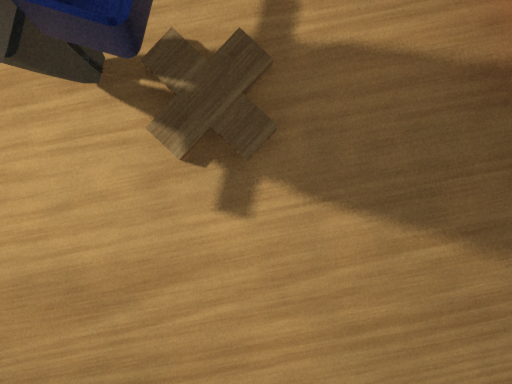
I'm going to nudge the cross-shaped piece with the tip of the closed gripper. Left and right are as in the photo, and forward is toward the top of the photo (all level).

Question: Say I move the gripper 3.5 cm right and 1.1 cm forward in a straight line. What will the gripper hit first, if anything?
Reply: The cross-shaped piece
